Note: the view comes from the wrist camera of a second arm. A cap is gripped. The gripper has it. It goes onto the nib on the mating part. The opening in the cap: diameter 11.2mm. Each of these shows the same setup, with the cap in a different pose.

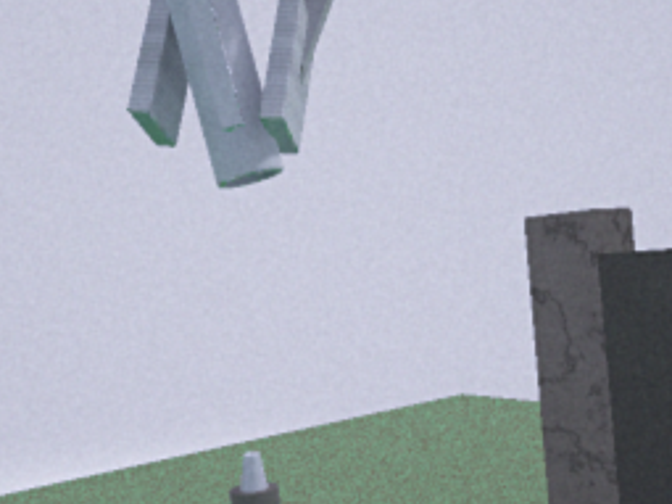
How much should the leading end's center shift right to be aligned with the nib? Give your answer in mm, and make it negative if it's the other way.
-4.0

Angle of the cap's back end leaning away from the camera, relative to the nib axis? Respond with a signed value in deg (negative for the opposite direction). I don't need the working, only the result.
3

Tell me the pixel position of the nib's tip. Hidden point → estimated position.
[251, 453]

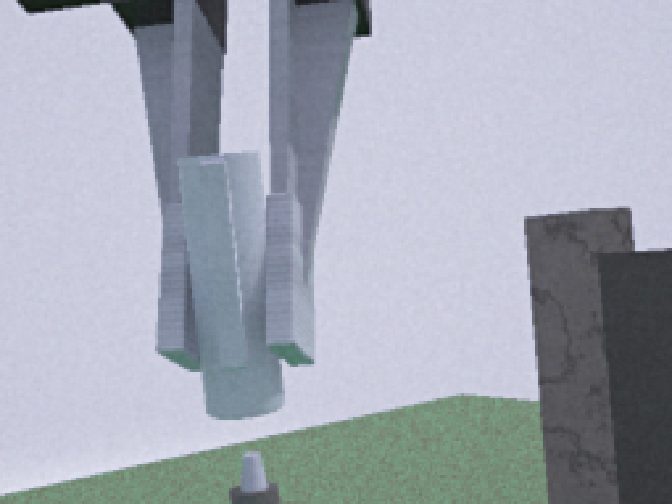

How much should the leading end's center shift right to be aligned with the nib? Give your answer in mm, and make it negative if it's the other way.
0.4

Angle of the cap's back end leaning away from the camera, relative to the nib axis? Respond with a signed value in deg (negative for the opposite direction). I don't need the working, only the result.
-6

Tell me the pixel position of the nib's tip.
[251, 453]

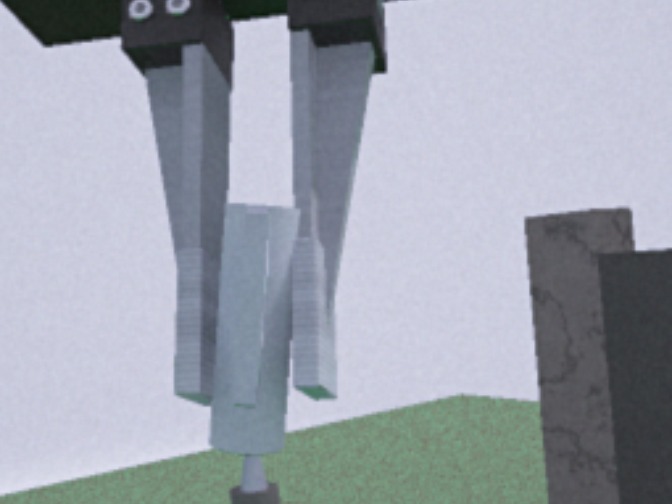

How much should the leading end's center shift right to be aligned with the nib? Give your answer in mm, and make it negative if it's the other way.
0.8

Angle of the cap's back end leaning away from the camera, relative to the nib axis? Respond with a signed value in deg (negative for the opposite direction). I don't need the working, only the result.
-3

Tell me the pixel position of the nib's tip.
[251, 453]

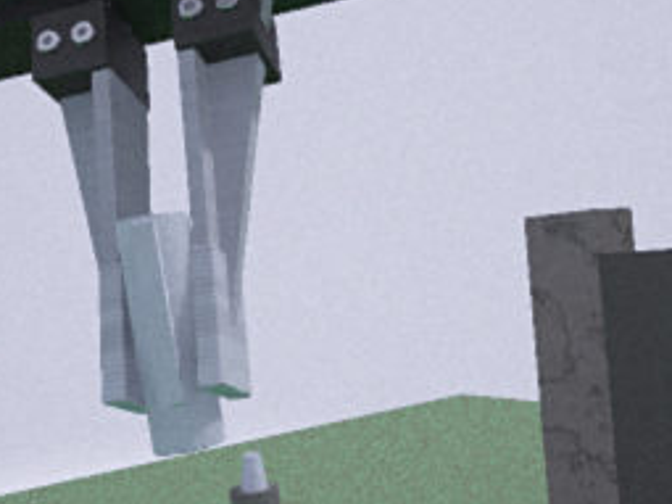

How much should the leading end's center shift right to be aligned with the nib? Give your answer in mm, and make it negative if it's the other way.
11.2

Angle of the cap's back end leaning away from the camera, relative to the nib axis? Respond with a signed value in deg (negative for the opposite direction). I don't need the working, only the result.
2

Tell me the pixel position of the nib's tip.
[251, 453]

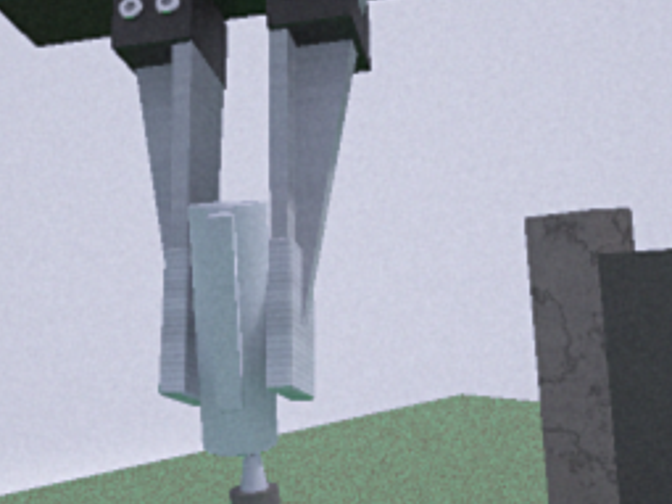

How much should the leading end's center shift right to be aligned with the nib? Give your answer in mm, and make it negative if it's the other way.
1.9

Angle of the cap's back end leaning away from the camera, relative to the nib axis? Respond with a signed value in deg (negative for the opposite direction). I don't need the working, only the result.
-9

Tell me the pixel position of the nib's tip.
[251, 453]

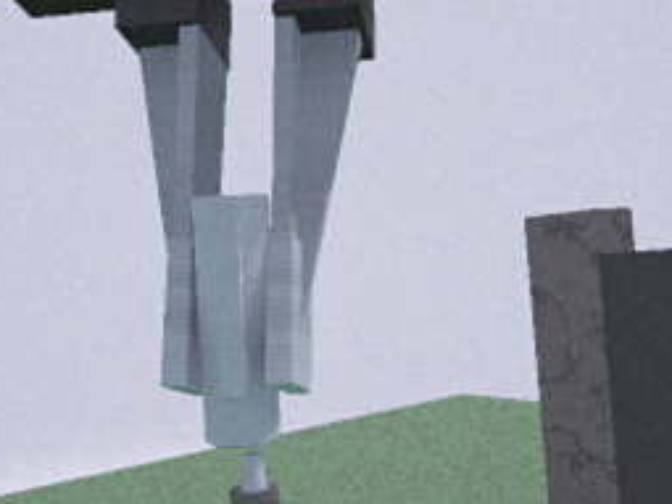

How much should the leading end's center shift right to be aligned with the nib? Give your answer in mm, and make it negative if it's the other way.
1.3

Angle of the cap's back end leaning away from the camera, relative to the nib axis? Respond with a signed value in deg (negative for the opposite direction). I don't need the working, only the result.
-3

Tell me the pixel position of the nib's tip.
[251, 453]

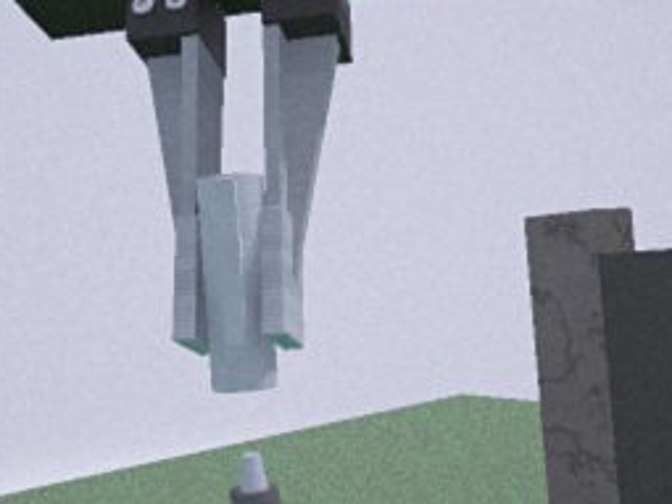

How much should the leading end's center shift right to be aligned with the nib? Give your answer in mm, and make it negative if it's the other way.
0.2

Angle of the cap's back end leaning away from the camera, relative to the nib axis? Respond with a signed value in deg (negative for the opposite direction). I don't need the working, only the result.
2

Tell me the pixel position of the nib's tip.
[251, 453]

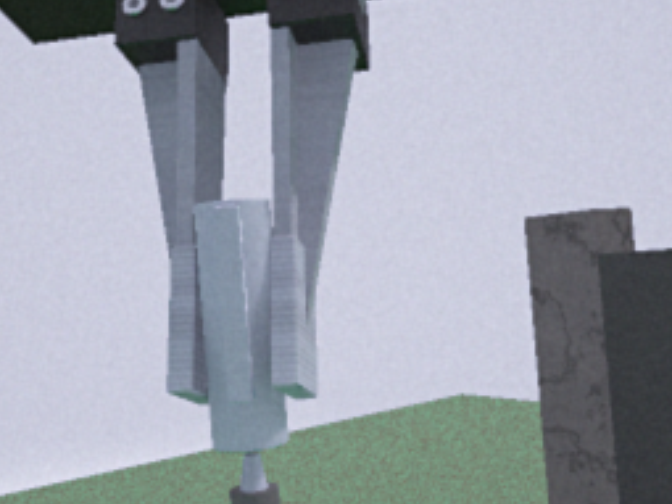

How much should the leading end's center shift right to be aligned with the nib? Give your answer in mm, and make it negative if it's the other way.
0.0

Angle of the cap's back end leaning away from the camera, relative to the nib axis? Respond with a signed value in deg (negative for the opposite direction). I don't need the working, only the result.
0

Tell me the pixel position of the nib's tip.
[251, 453]
